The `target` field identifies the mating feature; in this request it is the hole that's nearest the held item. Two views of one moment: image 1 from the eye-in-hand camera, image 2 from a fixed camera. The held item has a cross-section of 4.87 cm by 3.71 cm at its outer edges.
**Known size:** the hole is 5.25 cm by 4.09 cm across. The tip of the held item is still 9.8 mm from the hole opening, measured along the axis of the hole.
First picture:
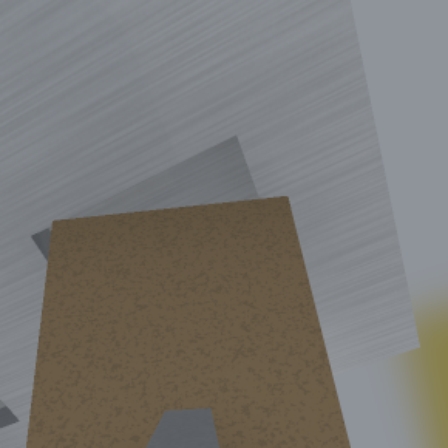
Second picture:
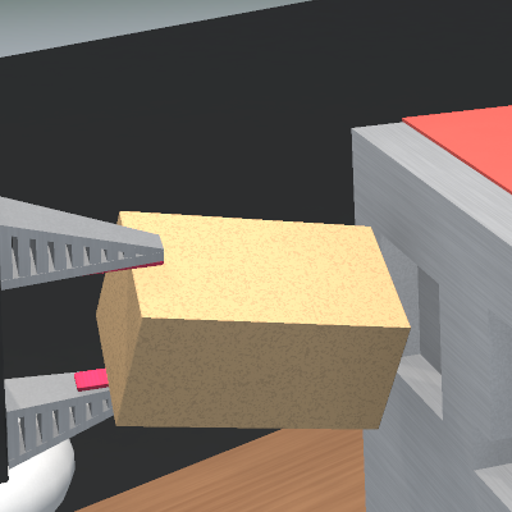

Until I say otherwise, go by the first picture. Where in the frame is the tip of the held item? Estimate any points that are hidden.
[178, 282]

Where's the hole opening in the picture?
[168, 269]

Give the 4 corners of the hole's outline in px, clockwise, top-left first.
[30, 236], [236, 134], [295, 299], [118, 367]

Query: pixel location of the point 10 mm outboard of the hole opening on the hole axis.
[165, 289]

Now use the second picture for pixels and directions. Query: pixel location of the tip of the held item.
[375, 326]

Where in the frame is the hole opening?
[410, 323]

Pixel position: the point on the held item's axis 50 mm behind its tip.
[207, 319]

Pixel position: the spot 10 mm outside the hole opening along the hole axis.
[378, 328]

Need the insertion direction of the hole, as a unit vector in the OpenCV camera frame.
[0.91, -0.09, 0.40]

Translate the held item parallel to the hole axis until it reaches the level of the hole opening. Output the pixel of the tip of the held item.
[406, 321]

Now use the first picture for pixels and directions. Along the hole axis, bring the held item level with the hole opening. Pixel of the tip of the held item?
[180, 262]

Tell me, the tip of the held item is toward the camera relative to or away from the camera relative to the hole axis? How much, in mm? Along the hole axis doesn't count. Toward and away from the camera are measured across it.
Toward, 2.2 mm

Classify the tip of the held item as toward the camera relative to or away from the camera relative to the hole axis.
Toward

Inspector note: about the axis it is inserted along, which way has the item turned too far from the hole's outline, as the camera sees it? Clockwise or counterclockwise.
clockwise

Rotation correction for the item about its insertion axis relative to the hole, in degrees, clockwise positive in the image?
-20

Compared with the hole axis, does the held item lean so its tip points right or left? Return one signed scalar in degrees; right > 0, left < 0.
-6

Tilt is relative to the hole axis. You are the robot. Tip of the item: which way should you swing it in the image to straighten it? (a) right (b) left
a

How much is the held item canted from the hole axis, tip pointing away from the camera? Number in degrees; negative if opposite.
-9

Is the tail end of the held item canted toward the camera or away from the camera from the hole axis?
Away

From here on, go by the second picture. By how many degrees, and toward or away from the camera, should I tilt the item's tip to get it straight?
4 degrees, toward the camera.

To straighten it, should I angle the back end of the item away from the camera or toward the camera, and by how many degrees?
Away from the camera, 4 degrees
